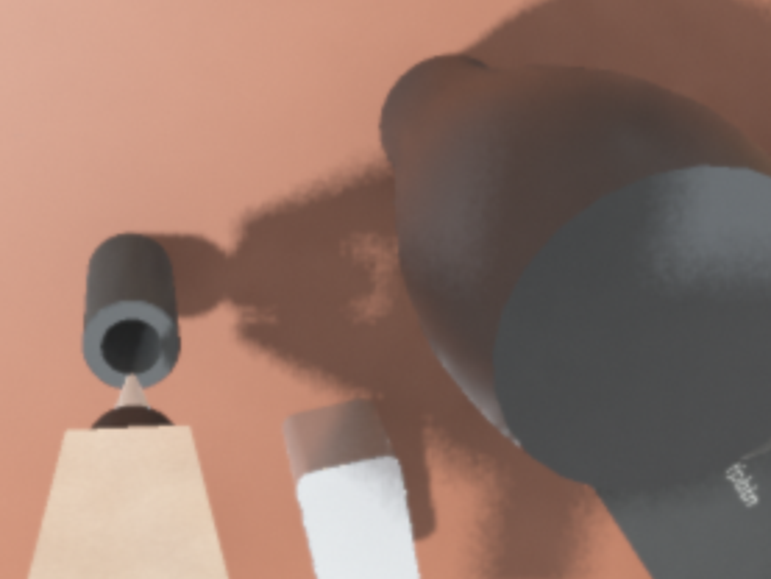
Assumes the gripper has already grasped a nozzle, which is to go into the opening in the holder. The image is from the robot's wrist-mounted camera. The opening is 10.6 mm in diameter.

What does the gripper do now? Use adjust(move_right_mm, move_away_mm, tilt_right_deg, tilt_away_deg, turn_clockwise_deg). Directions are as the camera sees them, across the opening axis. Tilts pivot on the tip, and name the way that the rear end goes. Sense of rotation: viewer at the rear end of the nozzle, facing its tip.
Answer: adjust(0.0, 0.6, 0, 0, 0)
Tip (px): x=131, y=379
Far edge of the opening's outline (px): x=132, y=374
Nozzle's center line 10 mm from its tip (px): x=132, y=408
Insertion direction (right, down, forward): [-0.04, -0.50, 0.87]
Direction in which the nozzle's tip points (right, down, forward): [-0.04, -0.50, 0.87]
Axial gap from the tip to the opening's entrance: 14 mm
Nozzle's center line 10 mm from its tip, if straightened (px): x=132, y=408
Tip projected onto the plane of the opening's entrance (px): x=131, y=344
